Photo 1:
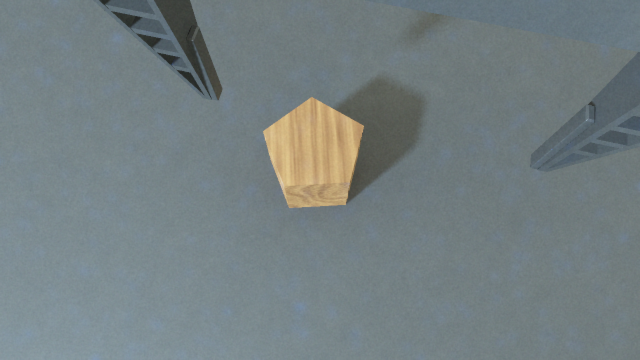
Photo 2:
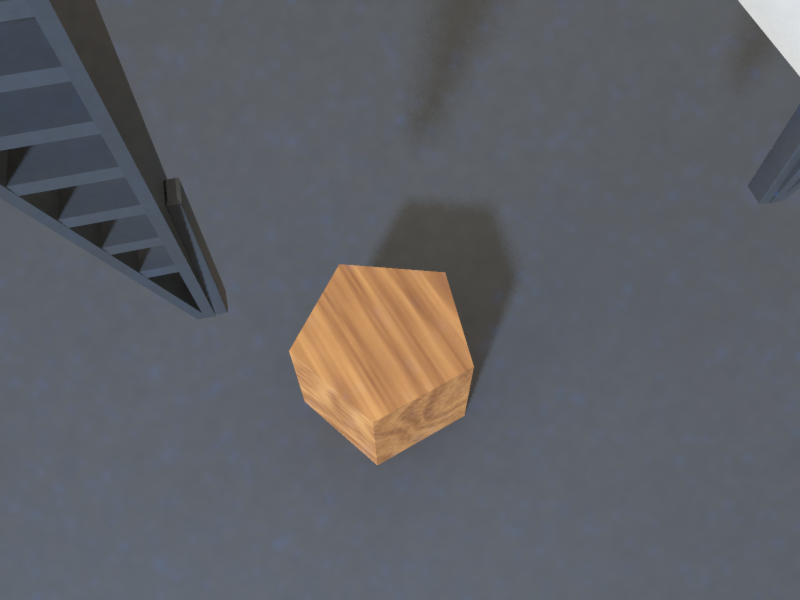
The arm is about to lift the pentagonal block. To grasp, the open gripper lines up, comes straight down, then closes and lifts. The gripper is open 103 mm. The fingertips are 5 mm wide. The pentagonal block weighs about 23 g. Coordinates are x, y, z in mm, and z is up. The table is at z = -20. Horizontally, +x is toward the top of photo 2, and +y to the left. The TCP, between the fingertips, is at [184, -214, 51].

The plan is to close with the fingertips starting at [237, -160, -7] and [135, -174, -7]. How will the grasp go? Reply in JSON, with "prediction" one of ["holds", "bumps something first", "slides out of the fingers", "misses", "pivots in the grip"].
{"prediction": "slides out of the fingers"}
